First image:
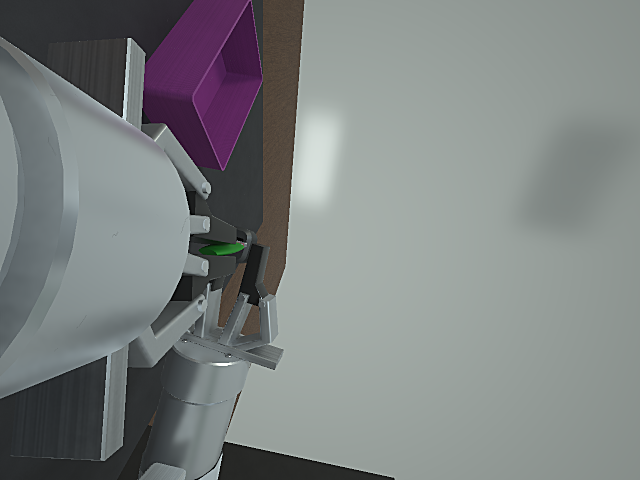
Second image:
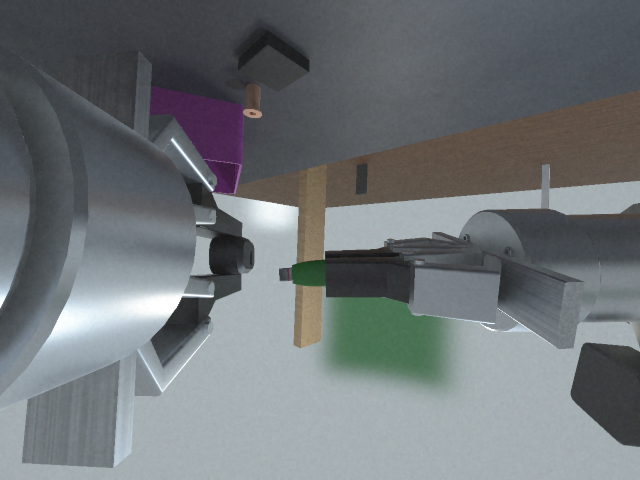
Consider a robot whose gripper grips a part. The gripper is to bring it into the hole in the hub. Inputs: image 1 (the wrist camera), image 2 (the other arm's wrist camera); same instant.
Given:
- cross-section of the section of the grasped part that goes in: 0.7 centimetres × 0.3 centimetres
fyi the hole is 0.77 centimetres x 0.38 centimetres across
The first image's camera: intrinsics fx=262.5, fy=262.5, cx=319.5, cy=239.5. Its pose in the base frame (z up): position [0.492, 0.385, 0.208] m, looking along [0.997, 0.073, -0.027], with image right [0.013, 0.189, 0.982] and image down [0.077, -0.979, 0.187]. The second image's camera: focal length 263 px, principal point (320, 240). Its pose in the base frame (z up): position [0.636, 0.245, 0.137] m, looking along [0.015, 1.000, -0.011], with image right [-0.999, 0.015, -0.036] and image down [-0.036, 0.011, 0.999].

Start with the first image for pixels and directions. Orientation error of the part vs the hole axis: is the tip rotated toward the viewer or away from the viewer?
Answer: Toward
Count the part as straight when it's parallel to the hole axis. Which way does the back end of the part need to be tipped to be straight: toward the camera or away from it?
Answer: The back end needs to be tipped toward the camera.
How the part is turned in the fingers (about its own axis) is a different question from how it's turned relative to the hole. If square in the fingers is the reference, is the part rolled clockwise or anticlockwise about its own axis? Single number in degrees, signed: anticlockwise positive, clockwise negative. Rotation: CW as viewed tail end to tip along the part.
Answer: -15
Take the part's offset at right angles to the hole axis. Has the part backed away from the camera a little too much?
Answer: No
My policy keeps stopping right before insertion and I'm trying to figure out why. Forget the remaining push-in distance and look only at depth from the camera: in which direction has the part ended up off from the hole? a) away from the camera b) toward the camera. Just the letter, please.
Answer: b
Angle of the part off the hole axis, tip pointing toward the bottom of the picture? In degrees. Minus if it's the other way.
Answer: -11
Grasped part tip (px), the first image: (241, 243)
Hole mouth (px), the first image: (238, 240)
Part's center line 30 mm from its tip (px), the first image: (216, 250)
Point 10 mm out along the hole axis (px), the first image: (232, 238)
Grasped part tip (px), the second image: (280, 274)
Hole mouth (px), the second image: (251, 257)
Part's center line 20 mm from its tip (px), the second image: (316, 273)
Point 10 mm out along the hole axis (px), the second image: (269, 257)
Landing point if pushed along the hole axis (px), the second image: (250, 275)
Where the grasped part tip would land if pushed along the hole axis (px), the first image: (250, 245)
